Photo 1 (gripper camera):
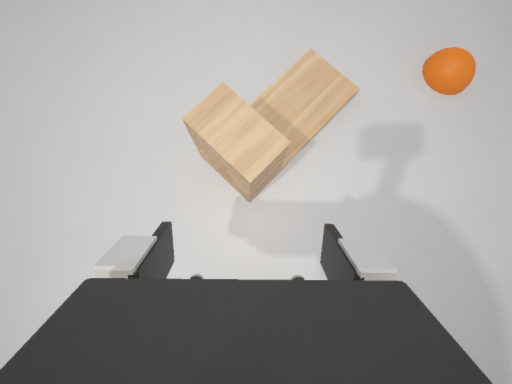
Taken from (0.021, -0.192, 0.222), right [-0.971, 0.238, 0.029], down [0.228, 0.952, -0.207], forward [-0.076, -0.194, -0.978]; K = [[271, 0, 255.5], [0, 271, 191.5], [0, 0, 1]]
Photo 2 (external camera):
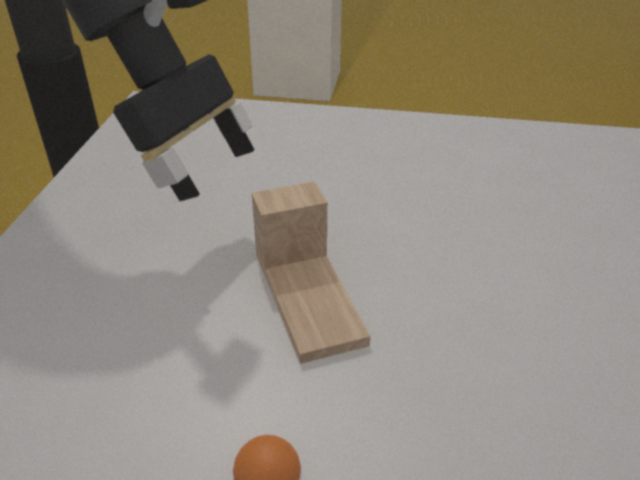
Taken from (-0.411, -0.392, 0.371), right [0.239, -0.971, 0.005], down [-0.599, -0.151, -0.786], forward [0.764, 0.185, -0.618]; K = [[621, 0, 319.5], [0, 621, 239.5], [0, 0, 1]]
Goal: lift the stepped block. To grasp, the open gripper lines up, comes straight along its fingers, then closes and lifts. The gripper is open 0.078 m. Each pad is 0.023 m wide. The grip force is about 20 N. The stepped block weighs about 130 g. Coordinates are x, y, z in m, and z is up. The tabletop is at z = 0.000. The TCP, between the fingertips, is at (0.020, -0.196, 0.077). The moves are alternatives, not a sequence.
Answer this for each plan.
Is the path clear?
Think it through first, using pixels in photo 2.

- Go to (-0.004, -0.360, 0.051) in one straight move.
Path of the gripper's tip: (219, 175) to (397, 244)
Height above the table: 0.077 m to 0.051 m
Nothing is in the way.
Answer: Yes.

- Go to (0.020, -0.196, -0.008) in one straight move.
Path of the gripper's tip: (219, 175) to (227, 250)
Height above the table: 0.077 m to -0.008 m
After 0.073 m, a finger hits the table at (193, 265).
Answer: No.

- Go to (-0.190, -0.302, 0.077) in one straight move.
Path of the gripper's tip: (219, 175) to (260, 383)
Height above the table: 0.077 m to 0.077 m
Nothing is in the way.
Answer: Yes.

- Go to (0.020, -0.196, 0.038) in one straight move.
Path of the gripper's tip: (219, 175) to (223, 211)
Height above the table: 0.077 m to 0.038 m
Nothing is in the way.
Answer: Yes.
